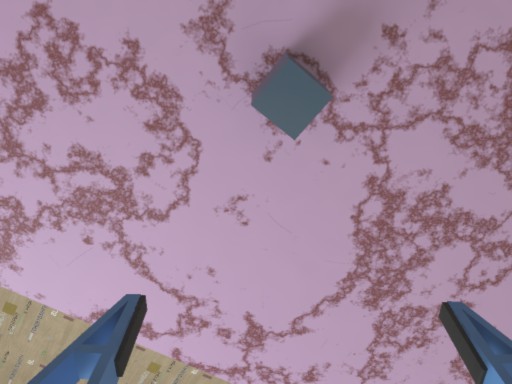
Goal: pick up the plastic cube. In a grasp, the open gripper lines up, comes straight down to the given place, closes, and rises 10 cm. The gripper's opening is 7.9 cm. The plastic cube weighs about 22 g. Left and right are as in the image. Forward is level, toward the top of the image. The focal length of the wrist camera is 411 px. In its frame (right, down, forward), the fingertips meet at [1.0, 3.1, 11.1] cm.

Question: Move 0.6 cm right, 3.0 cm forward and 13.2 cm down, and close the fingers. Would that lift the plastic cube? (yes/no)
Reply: yes

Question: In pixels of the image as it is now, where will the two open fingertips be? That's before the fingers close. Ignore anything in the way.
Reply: [215, 90] and [364, 93]
